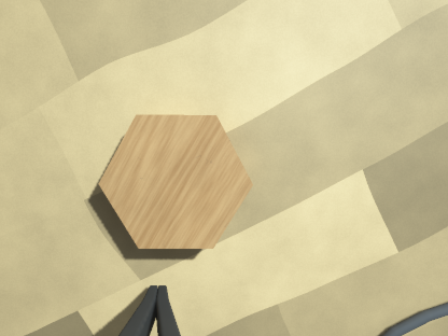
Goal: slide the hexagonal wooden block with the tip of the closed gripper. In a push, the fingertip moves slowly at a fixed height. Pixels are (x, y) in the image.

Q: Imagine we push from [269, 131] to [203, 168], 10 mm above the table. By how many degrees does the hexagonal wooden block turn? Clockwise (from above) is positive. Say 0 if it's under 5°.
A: 0
